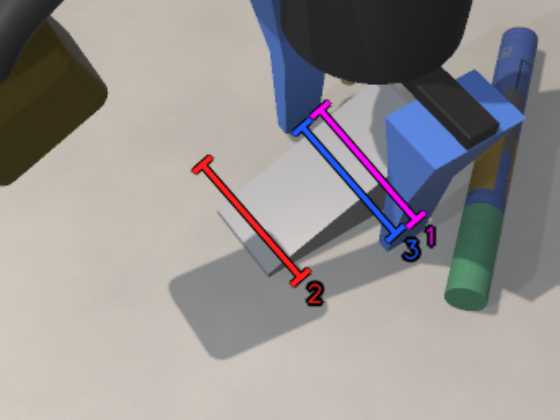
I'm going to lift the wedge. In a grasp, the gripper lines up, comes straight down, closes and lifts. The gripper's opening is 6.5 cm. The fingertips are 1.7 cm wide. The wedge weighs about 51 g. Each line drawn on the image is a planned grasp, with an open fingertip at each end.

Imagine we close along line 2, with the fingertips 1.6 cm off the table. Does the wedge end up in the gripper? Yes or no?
No
